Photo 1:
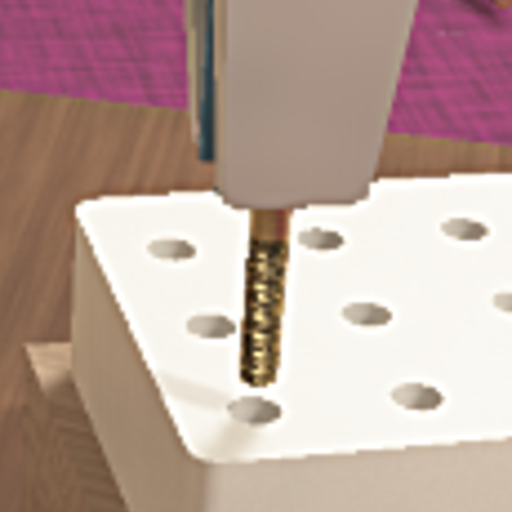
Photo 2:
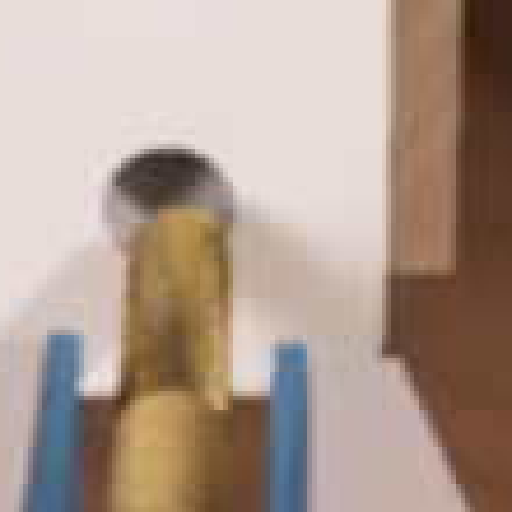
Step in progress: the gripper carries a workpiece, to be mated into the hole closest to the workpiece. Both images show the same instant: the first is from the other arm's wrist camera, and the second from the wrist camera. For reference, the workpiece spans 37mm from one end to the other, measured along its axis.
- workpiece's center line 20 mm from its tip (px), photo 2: (171, 449)
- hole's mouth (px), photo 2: (169, 207)

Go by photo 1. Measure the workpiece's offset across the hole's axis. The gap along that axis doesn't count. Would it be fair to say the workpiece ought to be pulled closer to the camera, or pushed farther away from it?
pushed

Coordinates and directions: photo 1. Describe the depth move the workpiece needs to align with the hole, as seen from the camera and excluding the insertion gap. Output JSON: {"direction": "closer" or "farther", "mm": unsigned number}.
{"direction": "farther", "mm": 0.7}
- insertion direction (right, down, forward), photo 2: [0.01, -0.43, 0.90]
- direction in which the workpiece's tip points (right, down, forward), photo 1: [-0.06, 0.84, 0.54]
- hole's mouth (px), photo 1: (254, 410)
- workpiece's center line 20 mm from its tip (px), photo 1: (270, 224)
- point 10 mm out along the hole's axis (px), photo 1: (261, 336)
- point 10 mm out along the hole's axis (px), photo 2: (163, 295)
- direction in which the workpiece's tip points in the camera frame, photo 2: [0.01, -0.43, 0.90]
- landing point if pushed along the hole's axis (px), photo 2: (182, 211)
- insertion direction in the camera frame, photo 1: [-0.06, 0.84, 0.53]

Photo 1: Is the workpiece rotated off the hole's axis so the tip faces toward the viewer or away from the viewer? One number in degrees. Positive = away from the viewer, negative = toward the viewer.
0
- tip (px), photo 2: (179, 253)
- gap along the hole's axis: 0.49 cm
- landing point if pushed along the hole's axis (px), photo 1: (254, 413)
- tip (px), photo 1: (257, 377)

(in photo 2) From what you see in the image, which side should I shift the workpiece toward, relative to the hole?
The left

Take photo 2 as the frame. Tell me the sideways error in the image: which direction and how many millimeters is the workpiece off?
Right, 0.6 mm
